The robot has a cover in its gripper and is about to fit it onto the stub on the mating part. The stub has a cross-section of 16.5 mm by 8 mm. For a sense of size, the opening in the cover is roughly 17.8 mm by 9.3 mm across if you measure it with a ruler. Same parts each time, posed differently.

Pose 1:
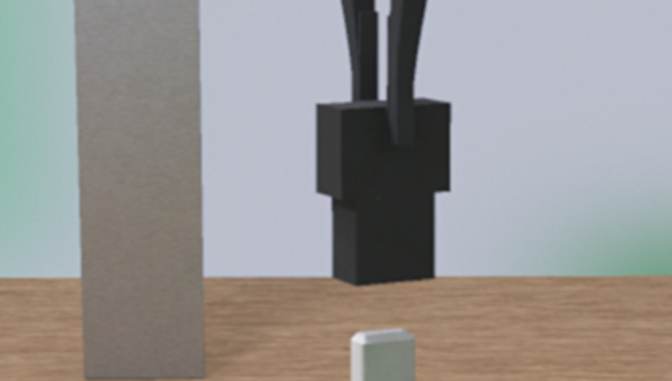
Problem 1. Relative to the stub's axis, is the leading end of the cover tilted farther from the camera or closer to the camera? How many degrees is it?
0°

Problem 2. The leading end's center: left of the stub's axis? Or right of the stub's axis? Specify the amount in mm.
0.0 mm

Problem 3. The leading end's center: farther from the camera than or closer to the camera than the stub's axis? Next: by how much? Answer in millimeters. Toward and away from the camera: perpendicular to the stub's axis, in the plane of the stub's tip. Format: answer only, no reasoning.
0.0 mm

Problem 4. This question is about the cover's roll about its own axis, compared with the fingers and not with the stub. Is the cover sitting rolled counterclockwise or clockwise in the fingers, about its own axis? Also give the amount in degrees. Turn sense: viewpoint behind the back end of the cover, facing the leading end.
0°

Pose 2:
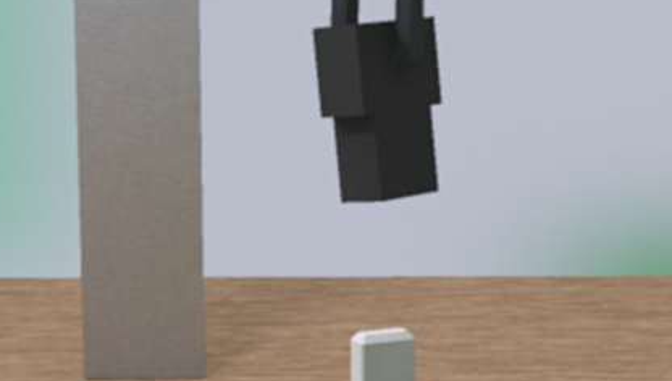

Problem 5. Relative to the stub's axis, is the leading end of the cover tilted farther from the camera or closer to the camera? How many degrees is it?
4° closer

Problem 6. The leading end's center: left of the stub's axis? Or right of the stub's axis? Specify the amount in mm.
1.8 mm right

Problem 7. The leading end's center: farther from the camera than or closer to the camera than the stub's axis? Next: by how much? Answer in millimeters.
6.9 mm farther

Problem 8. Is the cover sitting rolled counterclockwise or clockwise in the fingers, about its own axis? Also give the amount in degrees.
2° clockwise

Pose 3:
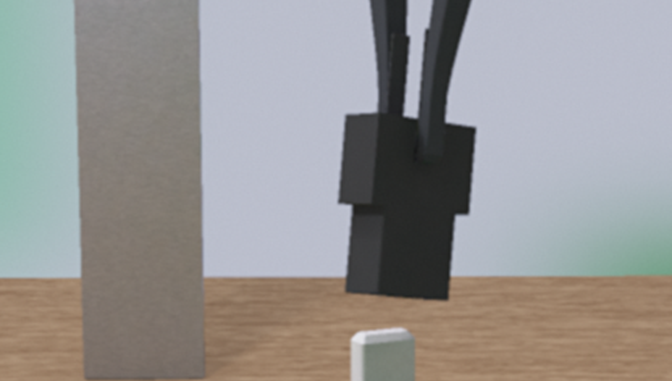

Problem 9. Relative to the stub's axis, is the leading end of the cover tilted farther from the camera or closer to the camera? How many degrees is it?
12° closer

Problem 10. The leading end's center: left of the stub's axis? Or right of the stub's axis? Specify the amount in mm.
3.5 mm right

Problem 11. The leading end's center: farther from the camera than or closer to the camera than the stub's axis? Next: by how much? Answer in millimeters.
6.4 mm closer

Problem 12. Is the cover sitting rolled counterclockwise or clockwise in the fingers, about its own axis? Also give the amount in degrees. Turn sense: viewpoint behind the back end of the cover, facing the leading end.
5° counterclockwise

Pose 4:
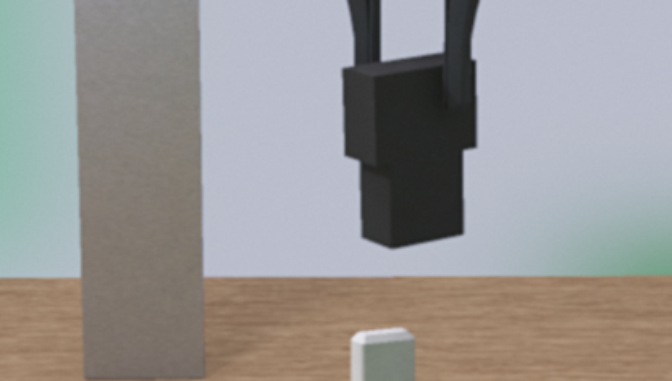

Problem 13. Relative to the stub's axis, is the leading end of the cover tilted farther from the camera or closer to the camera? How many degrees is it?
6° farther

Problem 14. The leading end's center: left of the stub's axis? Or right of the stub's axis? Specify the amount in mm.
7.8 mm right

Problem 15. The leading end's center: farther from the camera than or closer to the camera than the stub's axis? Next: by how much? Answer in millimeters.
4.0 mm farther

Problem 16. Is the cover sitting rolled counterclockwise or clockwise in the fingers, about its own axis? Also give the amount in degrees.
30° clockwise

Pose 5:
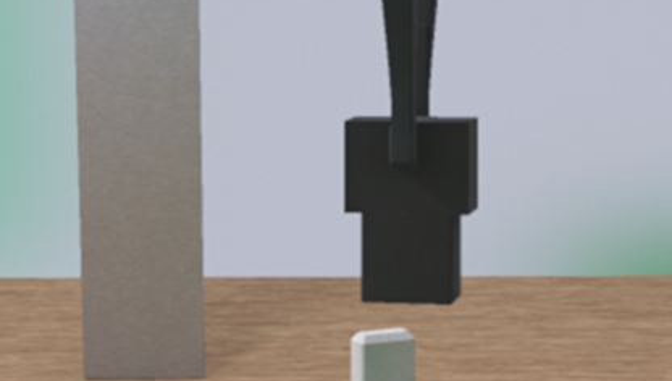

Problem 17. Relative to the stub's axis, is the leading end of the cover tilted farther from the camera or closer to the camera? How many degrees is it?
1° closer

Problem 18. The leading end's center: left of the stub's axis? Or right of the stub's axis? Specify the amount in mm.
7.4 mm right

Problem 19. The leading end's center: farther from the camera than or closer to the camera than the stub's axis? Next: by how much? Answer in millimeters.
15.5 mm closer

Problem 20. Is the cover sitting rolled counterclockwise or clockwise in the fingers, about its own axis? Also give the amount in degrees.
0°

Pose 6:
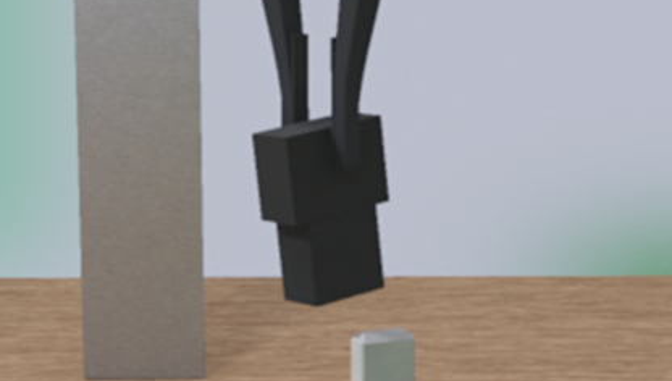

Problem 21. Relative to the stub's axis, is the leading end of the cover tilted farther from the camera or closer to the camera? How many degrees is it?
3° farther

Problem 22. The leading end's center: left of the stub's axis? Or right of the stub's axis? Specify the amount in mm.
13.1 mm left

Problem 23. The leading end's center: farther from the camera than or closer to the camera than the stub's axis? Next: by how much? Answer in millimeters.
9.0 mm farther

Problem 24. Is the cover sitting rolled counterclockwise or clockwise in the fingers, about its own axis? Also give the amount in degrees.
3° clockwise

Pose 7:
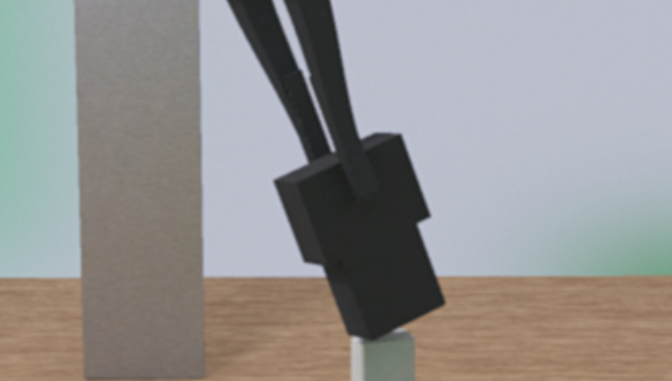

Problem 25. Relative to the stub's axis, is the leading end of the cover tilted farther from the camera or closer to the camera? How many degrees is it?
5° farther

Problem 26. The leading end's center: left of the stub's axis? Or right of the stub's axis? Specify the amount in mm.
3.6 mm right

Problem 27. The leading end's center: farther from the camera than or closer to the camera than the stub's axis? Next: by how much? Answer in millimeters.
6.7 mm closer

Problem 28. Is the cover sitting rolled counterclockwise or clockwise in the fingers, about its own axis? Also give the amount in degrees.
0°

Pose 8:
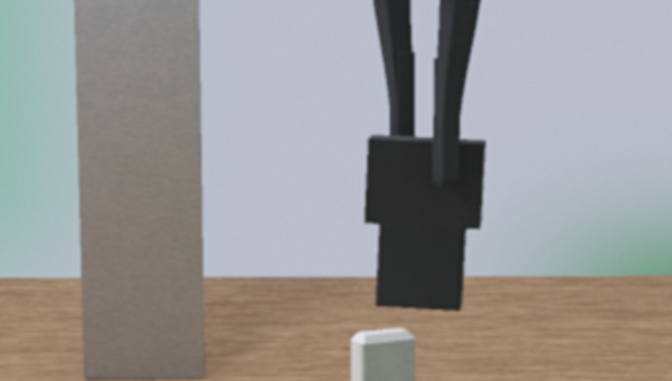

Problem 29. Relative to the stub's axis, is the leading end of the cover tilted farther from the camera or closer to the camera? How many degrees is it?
2° closer

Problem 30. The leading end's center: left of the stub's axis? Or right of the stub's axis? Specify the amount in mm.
9.8 mm right

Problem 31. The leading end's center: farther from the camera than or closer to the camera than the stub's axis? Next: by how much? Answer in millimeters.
32.4 mm farther

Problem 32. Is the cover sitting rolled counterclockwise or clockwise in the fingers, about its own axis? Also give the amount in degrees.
32° clockwise
